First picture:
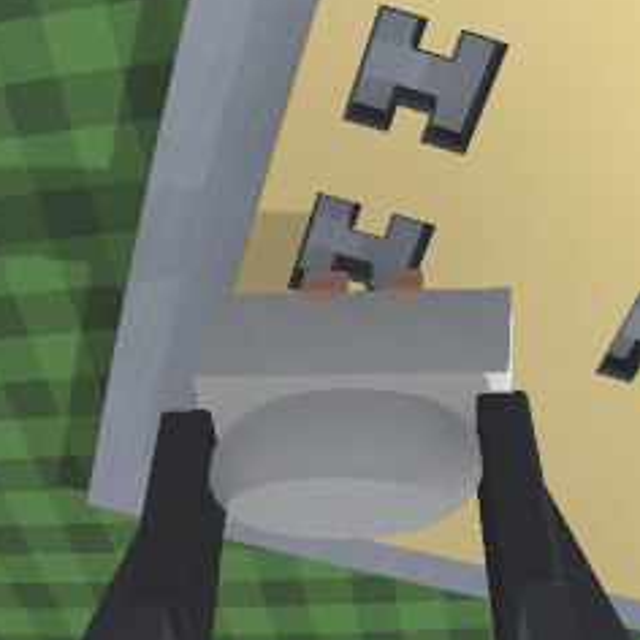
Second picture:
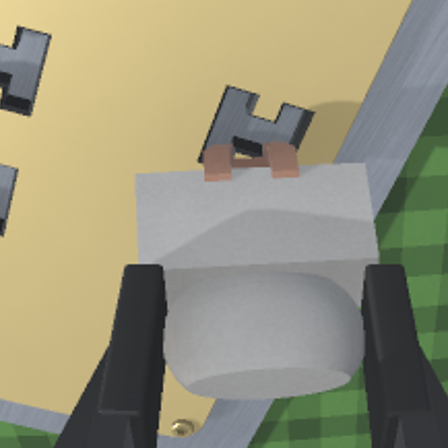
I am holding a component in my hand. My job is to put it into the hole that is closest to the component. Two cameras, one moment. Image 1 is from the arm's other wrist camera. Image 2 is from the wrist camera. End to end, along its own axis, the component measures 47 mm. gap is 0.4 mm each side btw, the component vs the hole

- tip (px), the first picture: (369, 310)
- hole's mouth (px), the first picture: (359, 257)
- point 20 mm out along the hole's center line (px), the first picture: (353, 337)
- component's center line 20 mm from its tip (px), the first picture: (358, 380)
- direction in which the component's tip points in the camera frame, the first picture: [0.09, -0.51, 0.85]
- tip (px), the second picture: (248, 168)
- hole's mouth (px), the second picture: (255, 137)
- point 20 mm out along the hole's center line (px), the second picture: (260, 193)
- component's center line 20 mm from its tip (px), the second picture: (255, 247)
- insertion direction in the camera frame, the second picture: [-0.06, -0.62, 0.78]
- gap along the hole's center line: 13 mm
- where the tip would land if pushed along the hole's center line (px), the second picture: (245, 134)
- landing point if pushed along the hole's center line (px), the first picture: (372, 261)
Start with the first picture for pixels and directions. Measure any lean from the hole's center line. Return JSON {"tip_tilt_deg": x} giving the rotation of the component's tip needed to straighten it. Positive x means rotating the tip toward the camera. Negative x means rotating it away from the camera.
{"tip_tilt_deg": 9}
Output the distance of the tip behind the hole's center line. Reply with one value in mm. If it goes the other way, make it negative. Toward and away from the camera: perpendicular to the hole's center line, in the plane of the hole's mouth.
0
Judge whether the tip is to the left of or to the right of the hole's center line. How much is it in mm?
2 mm right
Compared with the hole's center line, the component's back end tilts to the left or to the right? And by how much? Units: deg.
2° left
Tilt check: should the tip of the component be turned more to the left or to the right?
left
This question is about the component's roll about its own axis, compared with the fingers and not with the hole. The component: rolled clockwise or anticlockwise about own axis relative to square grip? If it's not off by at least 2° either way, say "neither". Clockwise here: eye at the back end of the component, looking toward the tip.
neither
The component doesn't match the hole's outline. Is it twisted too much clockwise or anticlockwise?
anticlockwise
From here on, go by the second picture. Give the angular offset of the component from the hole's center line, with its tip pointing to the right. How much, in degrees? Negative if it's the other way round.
0
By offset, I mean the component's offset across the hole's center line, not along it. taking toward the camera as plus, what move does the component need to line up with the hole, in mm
-1 mm
